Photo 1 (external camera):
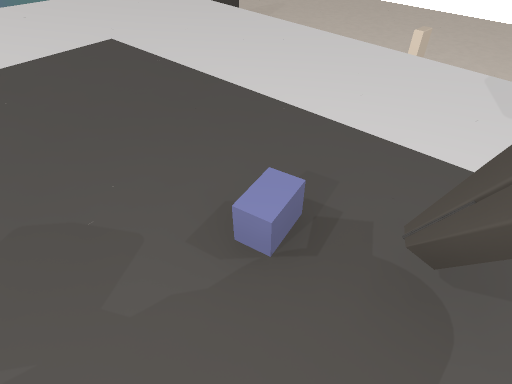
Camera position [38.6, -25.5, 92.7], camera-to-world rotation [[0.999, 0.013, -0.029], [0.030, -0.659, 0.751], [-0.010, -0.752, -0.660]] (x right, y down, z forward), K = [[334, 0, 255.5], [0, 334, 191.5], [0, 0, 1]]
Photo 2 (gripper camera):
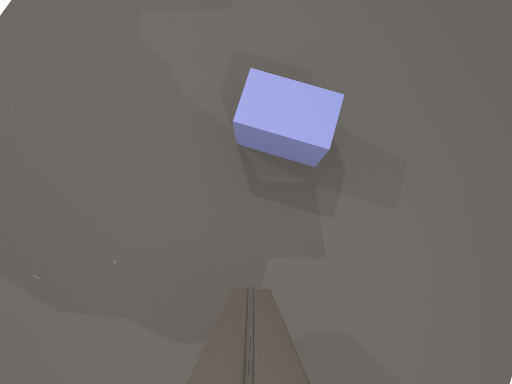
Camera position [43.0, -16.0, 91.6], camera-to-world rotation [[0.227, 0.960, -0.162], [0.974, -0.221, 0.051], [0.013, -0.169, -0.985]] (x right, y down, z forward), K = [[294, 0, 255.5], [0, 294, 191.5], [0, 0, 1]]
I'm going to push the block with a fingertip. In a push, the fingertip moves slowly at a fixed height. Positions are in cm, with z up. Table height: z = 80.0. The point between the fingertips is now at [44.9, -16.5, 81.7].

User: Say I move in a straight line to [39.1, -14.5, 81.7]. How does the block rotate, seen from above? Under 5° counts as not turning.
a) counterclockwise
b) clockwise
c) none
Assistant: b

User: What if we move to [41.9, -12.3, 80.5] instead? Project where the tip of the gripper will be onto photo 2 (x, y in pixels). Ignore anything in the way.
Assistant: [340, 193]
